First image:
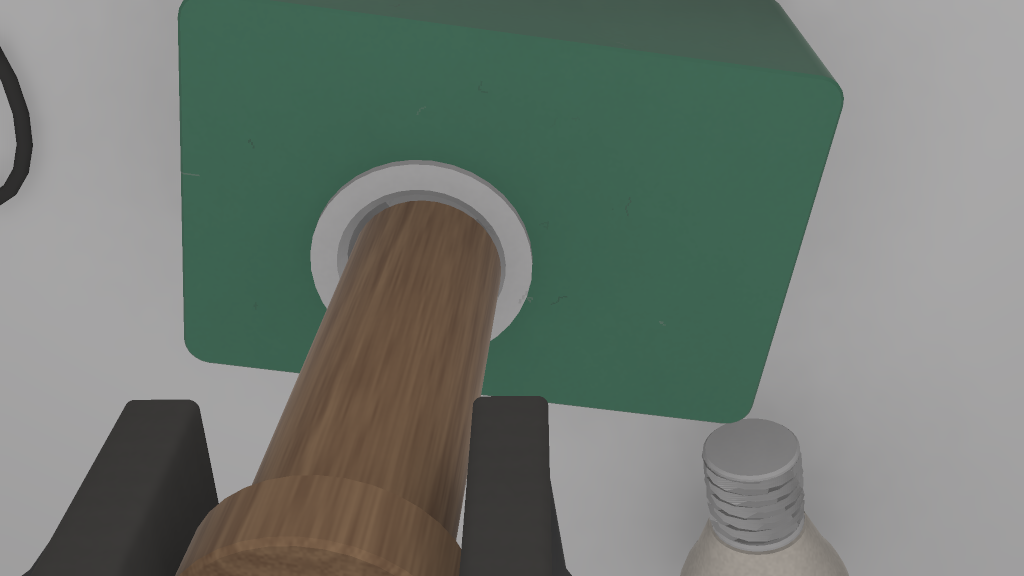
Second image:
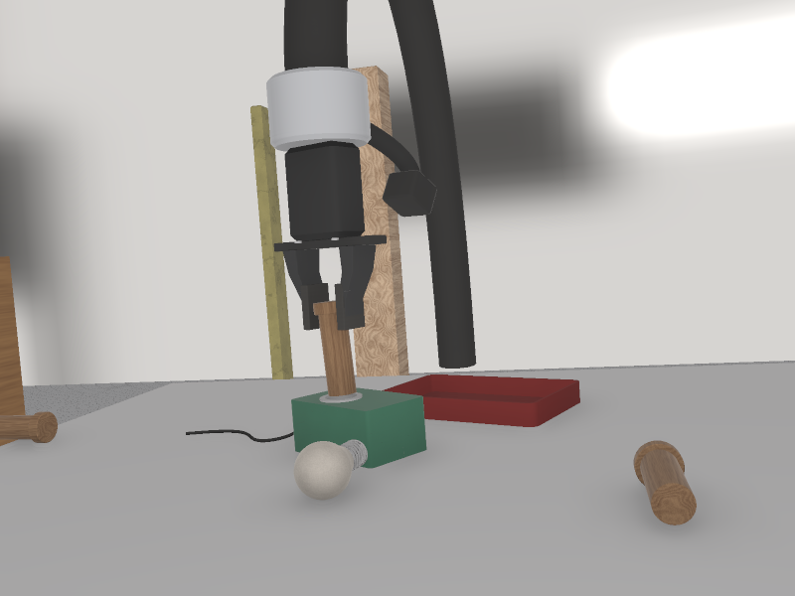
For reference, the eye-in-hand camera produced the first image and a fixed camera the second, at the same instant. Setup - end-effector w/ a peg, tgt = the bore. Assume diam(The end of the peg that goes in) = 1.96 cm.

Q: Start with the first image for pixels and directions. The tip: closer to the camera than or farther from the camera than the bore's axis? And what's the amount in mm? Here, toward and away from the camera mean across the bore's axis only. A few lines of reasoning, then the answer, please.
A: The first image: tip at [426, 268], bore at [421, 266]
The second image: tip at [342, 393], bore at [340, 396]
Let g be the gap along the axis, d the offset away from the first image's camera, and s the offset to the right in the first image
s ≈ 0.7 mm
In the first image it looks 0.0 mm out along the axis: 0.49 g + 0.87 d = 0.0
In the second image it looks 1.9 mm out along the axis: 0.98 g - 0.11 d - 0.15 s = 1.9
Solving: g = 1.9 mm, d = -1.1 mm
So: Closer, 1.1 mm
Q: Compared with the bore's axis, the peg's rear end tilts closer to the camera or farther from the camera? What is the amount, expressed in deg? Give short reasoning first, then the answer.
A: If it were straight, the peg would be seen about 29° from end-on
It's seen about 30° from end-on
Its rear end leans 30 - 29 = 1° farther from the camera, so its tip points closer to the camera
So: Farther, 1°
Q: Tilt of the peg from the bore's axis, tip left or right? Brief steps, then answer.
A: Tip at [426, 268]
50 mm back along its center line: [348, 534]
If it were straight, that would be at [380, 532]
The difference has a component of 31.8 px left
At about 11.0 px/mm, that's 31.8 / 11.0 = 2.9 mm
Its rear end leans asin(2.9 / 50) = 3° that way, so its tip points right
So: Right
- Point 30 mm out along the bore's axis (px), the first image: [397, 399]
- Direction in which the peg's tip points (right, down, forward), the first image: [0.08, -0.50, 0.86]
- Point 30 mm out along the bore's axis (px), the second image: [337, 353]
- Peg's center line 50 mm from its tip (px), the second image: [333, 321]
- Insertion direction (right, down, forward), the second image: [0.07, 1.00, 0.06]
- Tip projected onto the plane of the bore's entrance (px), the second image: [342, 396]
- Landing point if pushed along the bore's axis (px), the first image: [427, 261]
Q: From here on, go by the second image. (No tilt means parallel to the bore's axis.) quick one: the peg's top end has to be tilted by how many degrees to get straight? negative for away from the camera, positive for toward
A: +2°
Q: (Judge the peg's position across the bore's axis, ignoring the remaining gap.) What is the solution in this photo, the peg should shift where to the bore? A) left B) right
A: A
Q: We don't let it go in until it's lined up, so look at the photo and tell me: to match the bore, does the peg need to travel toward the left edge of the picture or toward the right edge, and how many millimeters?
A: Toward the left edge, 1.2 mm
